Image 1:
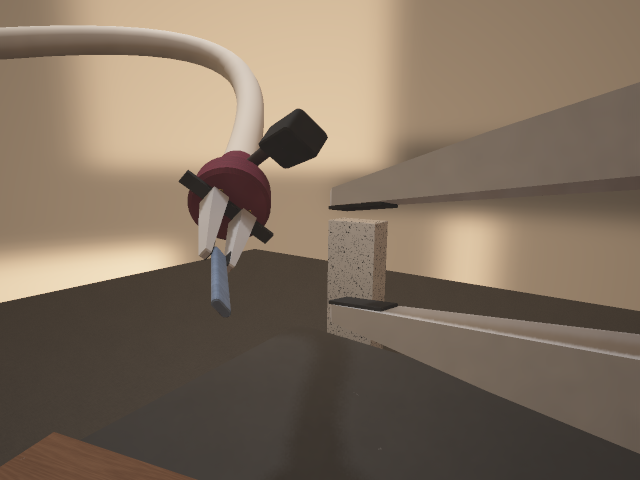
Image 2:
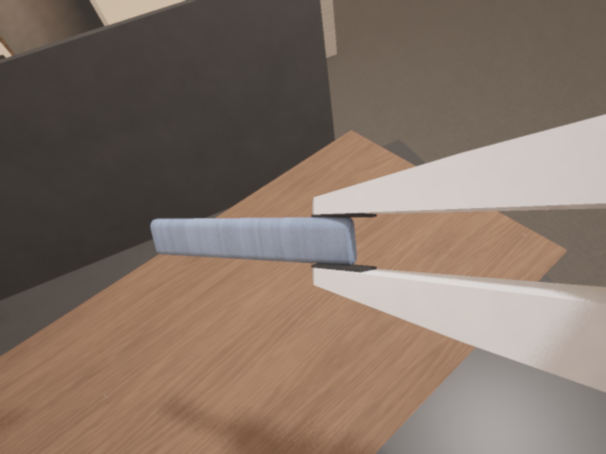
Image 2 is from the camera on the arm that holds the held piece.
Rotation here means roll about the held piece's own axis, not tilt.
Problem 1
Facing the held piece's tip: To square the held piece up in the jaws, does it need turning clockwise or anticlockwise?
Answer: Anticlockwise

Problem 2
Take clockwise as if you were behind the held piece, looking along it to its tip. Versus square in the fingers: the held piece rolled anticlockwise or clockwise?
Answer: Anticlockwise
